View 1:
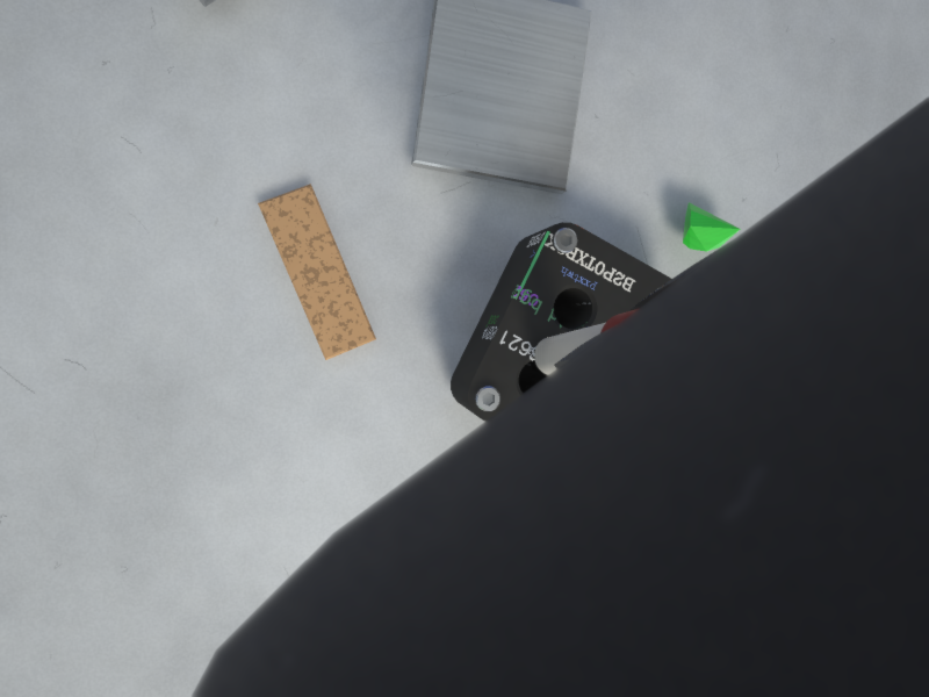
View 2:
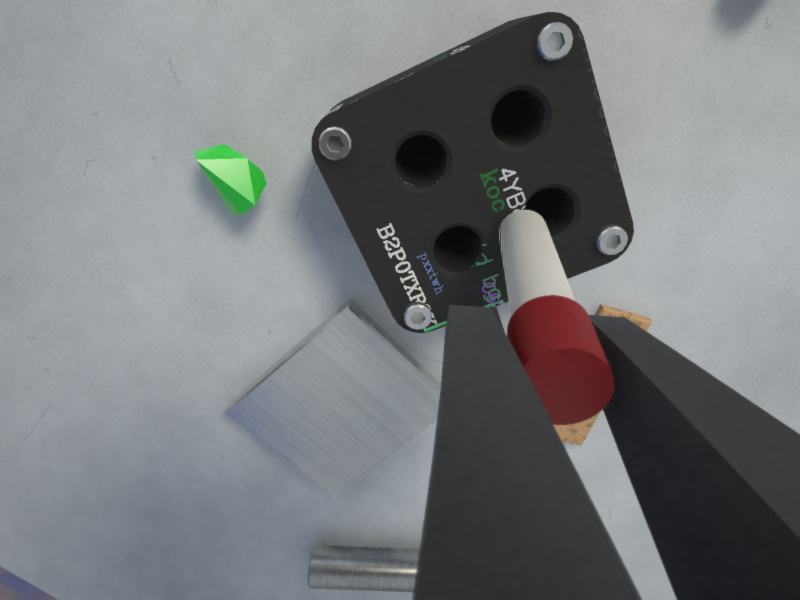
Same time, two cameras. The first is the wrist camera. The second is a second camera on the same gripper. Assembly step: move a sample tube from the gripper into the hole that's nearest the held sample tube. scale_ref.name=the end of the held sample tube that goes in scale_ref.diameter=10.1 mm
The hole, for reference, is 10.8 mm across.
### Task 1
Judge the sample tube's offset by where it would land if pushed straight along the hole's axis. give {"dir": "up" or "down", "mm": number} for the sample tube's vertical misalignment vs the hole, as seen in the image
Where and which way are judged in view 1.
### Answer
{"dir": "up", "mm": 6.8}
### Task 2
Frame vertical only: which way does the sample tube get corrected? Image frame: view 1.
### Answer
Toward the bottom
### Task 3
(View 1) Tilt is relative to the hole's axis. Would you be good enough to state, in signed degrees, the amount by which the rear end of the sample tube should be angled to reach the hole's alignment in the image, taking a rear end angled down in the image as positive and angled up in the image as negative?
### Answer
+7°
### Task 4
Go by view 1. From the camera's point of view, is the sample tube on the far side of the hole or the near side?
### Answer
The far side
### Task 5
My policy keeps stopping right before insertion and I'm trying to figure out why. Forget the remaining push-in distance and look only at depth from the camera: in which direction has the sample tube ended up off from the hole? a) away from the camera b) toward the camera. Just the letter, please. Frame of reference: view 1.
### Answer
a
